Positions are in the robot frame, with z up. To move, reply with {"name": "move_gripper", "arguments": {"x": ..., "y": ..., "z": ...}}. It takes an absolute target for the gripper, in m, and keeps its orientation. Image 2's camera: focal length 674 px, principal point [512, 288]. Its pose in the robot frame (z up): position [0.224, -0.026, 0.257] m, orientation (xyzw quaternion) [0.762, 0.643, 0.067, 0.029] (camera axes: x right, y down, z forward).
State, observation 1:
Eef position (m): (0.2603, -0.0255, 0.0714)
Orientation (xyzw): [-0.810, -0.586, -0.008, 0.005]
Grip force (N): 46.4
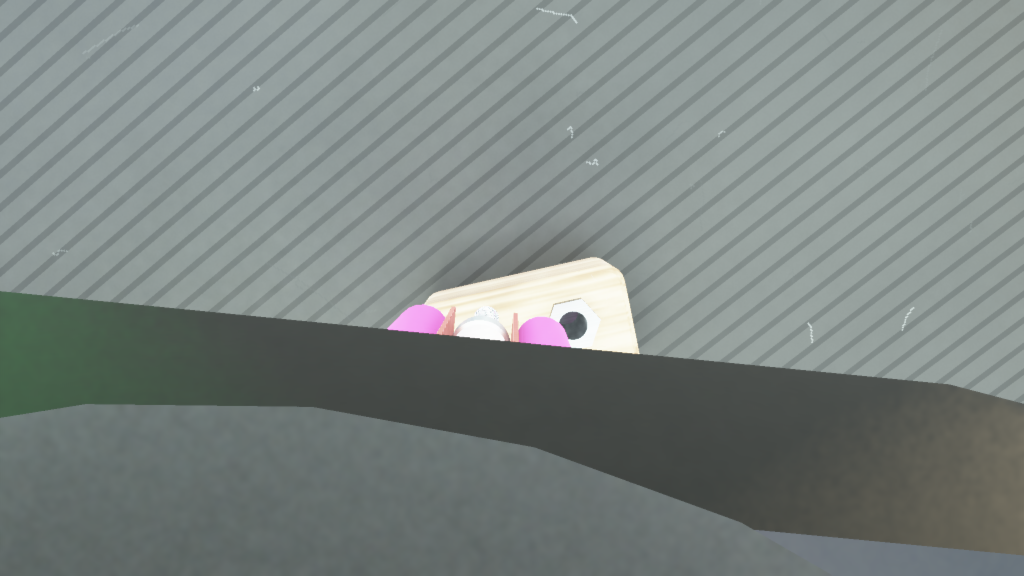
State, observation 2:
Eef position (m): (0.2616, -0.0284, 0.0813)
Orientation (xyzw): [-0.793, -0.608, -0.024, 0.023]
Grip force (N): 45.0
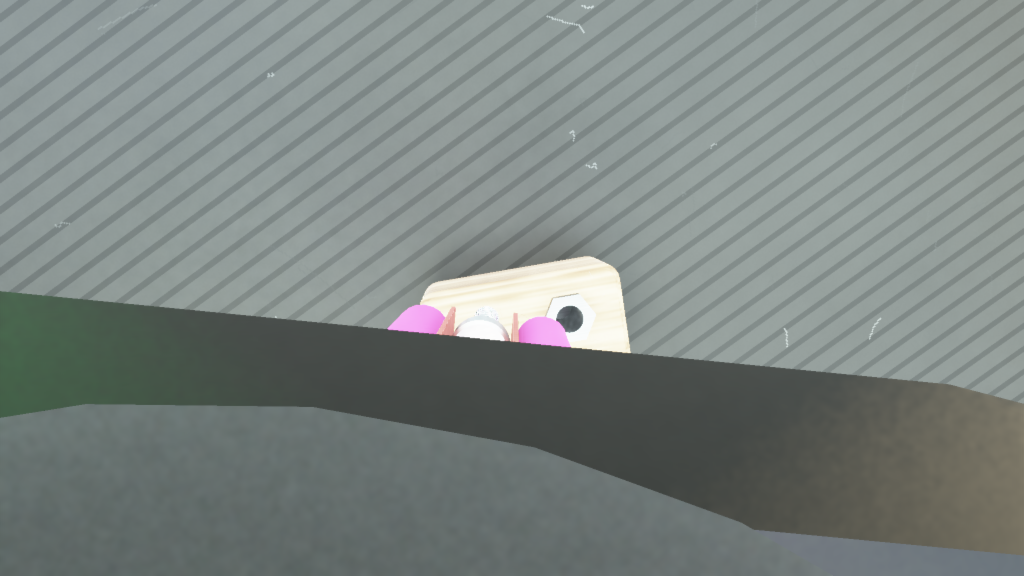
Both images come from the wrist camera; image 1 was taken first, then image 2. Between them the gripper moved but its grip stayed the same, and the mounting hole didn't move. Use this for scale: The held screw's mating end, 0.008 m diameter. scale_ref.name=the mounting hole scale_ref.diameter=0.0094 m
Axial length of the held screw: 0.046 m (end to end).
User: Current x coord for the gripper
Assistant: 0.2616

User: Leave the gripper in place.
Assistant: {"name": "move_gripper", "arguments": {"x": 0.2616, "y": -0.0284, "z": 0.0813}}

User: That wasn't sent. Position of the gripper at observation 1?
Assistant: (0.2603, -0.0255, 0.0714)
